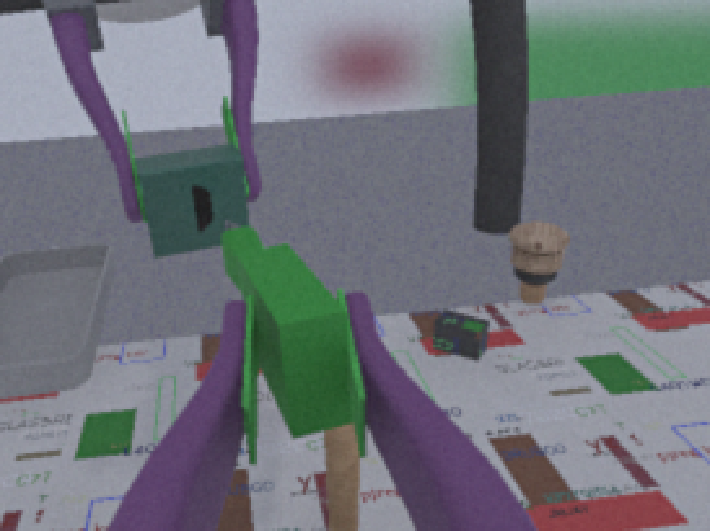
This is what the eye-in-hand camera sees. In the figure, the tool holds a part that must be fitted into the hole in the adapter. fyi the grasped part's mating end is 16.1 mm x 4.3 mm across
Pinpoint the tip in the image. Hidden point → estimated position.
(234, 241)

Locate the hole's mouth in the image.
(203, 207)

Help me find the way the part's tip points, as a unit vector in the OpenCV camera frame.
[-0.25, -0.34, 0.91]

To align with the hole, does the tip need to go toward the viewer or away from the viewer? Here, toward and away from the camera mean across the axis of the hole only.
toward

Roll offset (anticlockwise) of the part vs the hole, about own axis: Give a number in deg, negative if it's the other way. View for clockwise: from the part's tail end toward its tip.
0

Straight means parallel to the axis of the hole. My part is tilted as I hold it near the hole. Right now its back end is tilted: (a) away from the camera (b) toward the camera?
b
